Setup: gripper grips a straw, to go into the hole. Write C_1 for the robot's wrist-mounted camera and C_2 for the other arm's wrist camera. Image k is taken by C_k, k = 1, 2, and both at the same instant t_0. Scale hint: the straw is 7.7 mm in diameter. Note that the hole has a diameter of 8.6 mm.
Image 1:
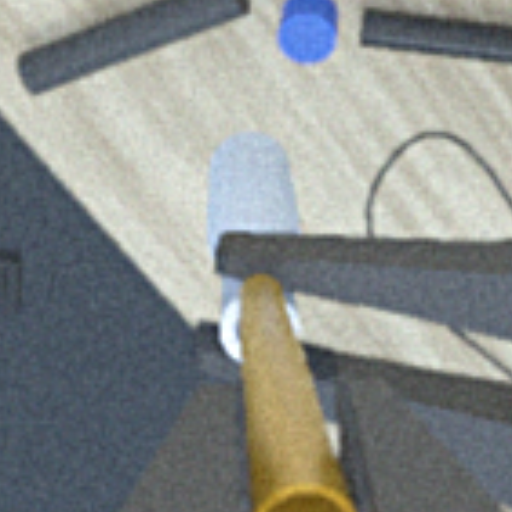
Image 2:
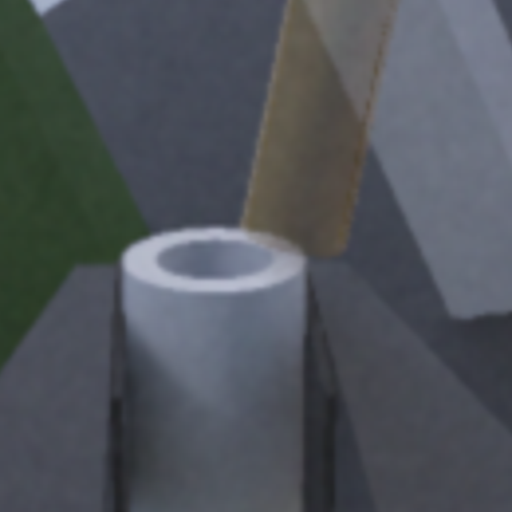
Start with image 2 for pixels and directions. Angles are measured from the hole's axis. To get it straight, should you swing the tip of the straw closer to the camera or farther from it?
farther
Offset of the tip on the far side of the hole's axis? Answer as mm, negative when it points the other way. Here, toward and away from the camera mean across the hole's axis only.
1.7
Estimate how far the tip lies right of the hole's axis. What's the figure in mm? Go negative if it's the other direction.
5.7
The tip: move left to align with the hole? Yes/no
Yes
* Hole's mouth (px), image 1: (259, 329)
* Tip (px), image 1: (260, 297)
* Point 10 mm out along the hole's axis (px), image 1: (261, 349)
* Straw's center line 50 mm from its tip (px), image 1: (267, 338)
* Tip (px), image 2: (292, 239)
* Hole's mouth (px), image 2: (214, 258)
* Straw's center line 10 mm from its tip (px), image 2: (320, 106)
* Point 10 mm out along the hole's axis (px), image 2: (213, 124)
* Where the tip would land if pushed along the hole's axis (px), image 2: (292, 251)
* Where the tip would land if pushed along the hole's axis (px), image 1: (260, 295)
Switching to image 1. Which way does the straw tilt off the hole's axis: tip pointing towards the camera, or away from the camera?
Away
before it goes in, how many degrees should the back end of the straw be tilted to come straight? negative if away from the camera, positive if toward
-11.6°
